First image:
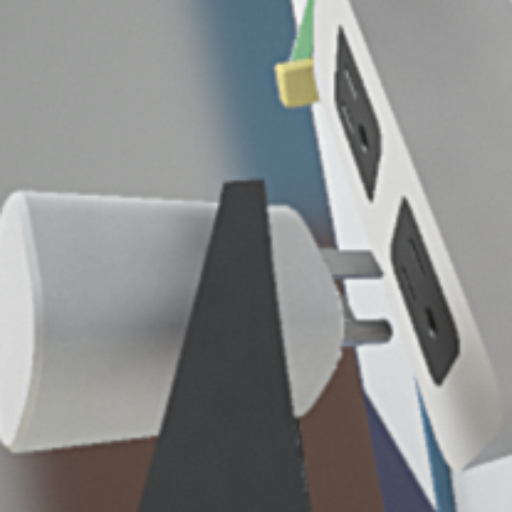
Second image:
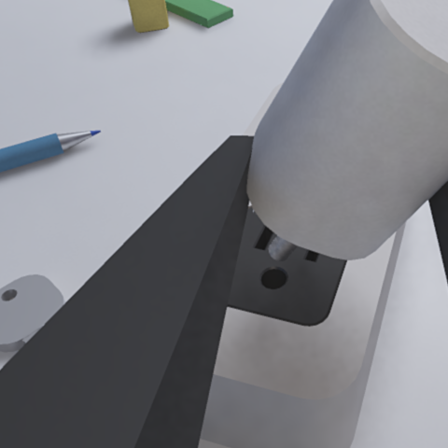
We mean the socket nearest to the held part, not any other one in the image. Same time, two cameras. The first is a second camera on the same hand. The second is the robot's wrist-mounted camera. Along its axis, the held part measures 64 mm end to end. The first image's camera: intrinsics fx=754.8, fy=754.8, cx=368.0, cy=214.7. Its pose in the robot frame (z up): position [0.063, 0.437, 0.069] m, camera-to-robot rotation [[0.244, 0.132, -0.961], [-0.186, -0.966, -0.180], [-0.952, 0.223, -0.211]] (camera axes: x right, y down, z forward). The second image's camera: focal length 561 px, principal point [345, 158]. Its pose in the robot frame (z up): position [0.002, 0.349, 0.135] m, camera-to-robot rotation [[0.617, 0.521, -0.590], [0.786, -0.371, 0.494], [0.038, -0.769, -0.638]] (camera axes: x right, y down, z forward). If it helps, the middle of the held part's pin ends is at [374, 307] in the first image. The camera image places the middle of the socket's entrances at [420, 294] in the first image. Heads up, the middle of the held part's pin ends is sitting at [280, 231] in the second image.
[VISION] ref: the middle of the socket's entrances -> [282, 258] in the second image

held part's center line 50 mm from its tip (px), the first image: [108, 315]
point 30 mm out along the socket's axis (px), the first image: [268, 334]
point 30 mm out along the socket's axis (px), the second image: [277, 160]
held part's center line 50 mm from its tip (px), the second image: [403, 73]
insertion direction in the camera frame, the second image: [-0.04, 0.77, 0.64]
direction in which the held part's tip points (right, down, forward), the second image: [-0.49, 0.61, 0.63]
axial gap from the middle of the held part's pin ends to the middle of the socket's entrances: 9.4 mm
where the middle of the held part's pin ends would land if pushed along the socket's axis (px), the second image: [281, 258]
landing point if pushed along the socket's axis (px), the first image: [420, 295]
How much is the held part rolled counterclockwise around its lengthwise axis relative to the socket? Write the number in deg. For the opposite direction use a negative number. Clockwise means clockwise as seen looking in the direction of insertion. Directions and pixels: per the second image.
15
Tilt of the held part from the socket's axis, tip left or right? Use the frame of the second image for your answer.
left
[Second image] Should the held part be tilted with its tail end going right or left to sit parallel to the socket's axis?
left
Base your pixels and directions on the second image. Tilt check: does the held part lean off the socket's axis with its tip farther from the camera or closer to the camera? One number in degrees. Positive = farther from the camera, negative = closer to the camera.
9
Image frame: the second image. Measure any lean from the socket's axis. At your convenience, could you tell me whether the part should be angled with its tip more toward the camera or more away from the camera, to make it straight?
Toward
